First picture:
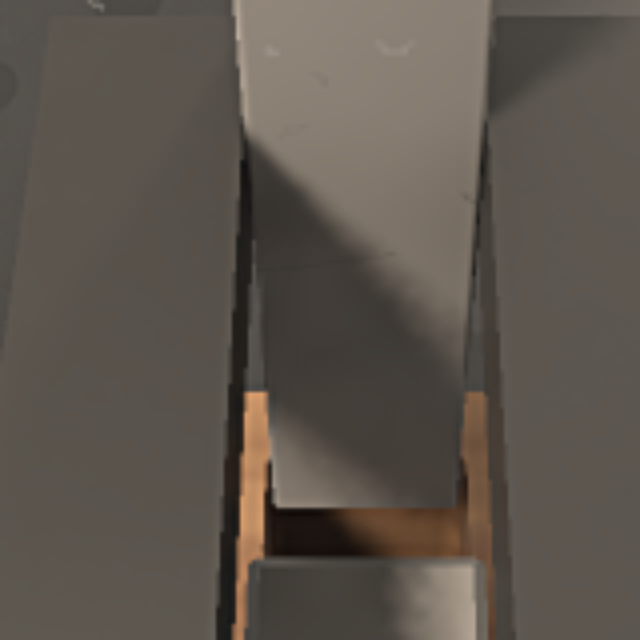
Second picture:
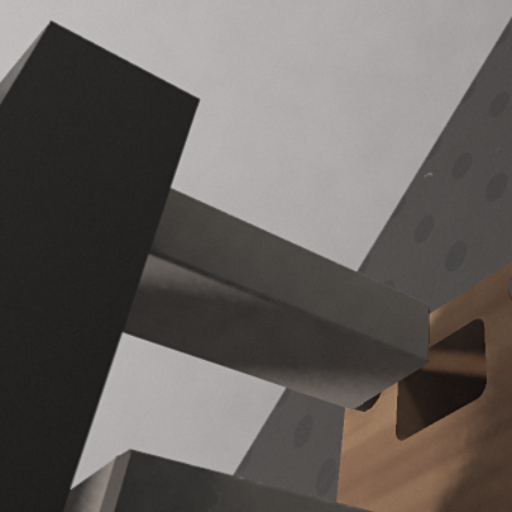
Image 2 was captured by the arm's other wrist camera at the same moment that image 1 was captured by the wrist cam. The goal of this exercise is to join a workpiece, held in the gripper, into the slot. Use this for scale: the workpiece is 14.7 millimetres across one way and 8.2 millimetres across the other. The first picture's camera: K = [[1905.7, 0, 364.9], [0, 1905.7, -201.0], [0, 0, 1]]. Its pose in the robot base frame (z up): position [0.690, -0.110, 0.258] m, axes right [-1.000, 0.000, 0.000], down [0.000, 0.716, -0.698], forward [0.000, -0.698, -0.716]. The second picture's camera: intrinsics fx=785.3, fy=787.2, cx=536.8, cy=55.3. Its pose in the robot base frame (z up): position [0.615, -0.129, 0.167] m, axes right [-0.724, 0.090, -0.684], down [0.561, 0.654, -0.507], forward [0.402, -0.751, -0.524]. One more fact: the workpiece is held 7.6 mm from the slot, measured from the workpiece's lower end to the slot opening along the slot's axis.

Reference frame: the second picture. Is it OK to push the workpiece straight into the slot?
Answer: Yes. It's lined up and straight, so guide it straight in.
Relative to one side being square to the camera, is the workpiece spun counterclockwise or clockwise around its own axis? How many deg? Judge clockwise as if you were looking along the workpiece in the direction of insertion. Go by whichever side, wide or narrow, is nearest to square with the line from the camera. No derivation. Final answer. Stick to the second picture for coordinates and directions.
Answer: 35° counterclockwise
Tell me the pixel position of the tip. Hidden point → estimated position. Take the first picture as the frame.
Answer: x=365, y=463
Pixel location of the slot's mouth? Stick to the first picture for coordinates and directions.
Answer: x=366, y=508
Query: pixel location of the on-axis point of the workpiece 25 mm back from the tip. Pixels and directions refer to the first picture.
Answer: x=365, y=308
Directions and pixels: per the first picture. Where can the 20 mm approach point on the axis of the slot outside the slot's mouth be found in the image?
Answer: x=366, y=396
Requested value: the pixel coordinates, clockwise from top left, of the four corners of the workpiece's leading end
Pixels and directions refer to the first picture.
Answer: x=284, y=423, x=446, y=423, x=449, y=504, x=282, y=504
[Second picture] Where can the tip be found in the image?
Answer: x=394, y=358
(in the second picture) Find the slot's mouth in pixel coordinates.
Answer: x=439, y=379
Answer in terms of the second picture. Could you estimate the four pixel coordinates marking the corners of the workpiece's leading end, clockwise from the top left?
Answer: x=362, y=354, x=430, y=310, x=429, y=362, x=358, y=405
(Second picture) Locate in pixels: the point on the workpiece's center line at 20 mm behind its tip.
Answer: x=256, y=304
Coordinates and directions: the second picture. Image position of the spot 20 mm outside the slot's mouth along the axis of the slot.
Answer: x=312, y=329
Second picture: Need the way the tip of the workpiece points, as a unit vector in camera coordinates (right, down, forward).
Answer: [0.68, 0.51, 0.52]
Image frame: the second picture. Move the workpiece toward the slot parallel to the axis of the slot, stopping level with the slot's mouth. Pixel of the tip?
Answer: x=439, y=376
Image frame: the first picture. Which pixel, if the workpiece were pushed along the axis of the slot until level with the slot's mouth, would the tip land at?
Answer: x=365, y=503
